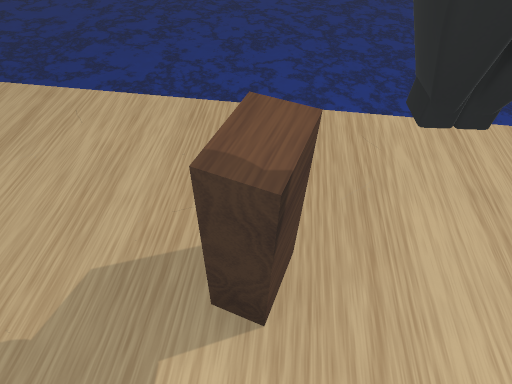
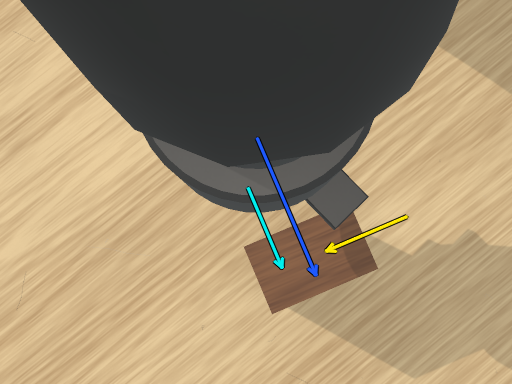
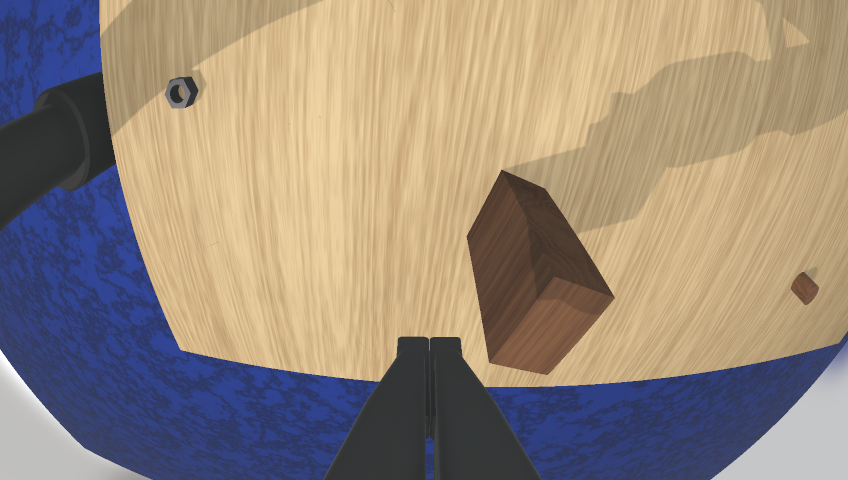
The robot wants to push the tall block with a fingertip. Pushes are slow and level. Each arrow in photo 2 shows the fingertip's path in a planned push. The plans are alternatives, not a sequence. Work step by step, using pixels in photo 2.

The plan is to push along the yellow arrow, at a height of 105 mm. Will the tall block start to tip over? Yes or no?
Center of mass: (303, 256)
Path: (406, 216) to (326, 250)
The push is 105 mm up, and the edge of the base is 27 mm past the center of mass.
Tipping takes table friction over about 0.3, and most tables have more.
Answer: Yes

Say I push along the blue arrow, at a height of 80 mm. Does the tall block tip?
Center of mass: (303, 256)
Path: (257, 138) to (315, 274)
The push is 80 mm up, and the edge of the base is 17 mm past the center of mass.
Tipping takes table friction over about 0.2, and most tables have more.
Answer: Yes.
